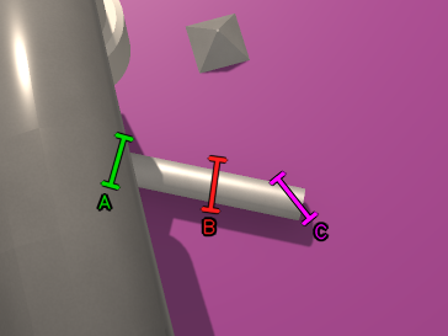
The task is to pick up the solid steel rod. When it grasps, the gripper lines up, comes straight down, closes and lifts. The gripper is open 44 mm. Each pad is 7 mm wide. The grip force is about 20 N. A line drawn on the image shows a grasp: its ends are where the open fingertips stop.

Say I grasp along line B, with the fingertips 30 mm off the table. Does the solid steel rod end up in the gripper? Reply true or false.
false
